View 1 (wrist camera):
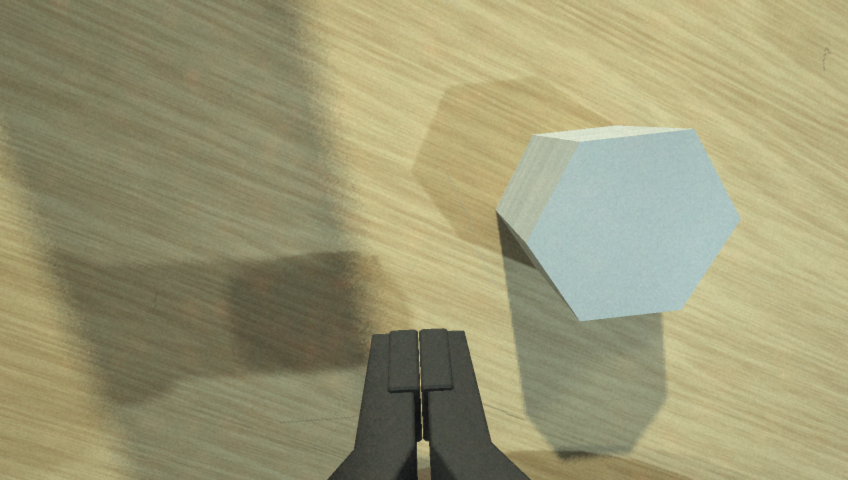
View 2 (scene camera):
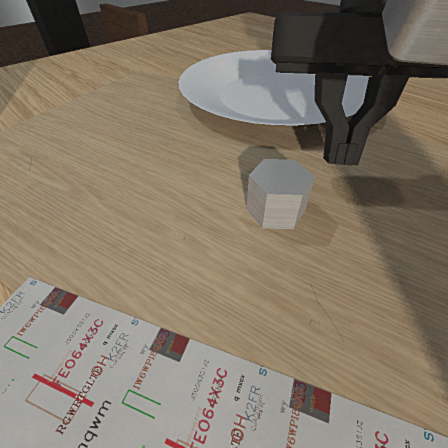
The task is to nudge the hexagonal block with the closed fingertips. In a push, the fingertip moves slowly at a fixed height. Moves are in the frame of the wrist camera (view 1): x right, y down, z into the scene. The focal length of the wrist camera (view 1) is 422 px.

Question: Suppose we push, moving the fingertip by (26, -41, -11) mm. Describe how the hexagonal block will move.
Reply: It slides, and turns clockwise by about 35° (seen from above).

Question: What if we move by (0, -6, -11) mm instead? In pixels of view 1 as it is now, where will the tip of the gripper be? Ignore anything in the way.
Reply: (419, 342)
